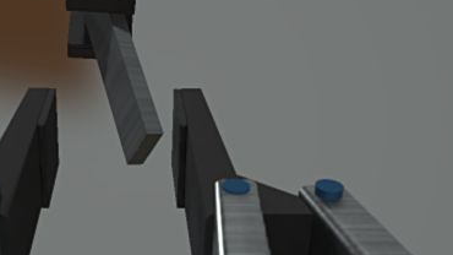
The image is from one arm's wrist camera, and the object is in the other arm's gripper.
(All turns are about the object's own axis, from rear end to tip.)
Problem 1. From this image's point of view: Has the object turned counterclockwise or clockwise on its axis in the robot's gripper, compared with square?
clockwise
